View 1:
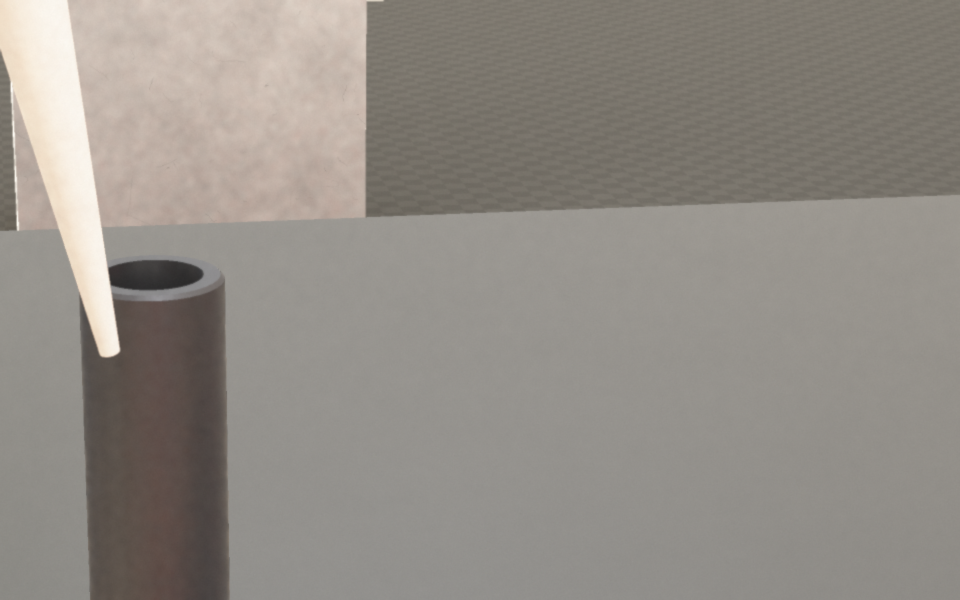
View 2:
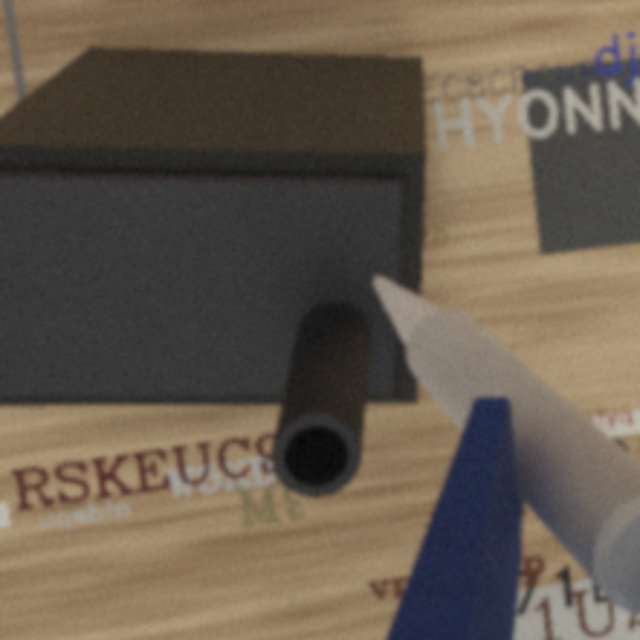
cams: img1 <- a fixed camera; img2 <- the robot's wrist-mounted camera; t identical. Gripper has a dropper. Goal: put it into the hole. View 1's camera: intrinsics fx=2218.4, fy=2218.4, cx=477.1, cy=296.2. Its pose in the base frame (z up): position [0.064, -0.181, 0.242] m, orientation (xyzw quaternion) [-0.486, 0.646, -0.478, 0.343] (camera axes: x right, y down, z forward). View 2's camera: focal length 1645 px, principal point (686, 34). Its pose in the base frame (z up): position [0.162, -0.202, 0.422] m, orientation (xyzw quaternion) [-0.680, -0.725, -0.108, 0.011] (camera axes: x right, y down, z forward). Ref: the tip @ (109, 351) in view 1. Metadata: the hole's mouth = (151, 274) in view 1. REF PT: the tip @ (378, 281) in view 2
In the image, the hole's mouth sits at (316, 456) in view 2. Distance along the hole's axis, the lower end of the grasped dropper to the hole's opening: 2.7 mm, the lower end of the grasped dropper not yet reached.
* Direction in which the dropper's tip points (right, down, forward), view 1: [0.13, 0.88, 0.45]
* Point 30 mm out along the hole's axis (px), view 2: (303, 544)
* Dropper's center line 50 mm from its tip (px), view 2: (453, 356)
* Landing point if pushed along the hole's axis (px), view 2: (378, 276)
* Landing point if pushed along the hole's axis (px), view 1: (110, 383)
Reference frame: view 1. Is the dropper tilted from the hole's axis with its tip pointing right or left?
Right
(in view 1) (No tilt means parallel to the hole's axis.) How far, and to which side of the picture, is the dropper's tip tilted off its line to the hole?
10° to the right
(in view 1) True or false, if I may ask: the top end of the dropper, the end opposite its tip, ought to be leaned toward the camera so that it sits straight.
False
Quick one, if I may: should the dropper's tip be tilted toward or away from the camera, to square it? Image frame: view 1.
Toward
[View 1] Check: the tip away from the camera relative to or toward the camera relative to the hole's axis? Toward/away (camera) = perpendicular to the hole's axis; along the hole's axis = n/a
Toward
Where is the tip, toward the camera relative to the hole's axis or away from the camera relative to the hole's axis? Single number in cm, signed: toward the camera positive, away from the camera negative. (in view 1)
2.90
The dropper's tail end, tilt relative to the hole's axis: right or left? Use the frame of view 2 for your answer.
Right
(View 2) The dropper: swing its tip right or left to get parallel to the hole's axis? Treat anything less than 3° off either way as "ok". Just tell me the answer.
Right
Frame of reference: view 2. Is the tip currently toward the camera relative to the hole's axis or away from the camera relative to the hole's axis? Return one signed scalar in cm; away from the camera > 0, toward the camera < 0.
-2.87
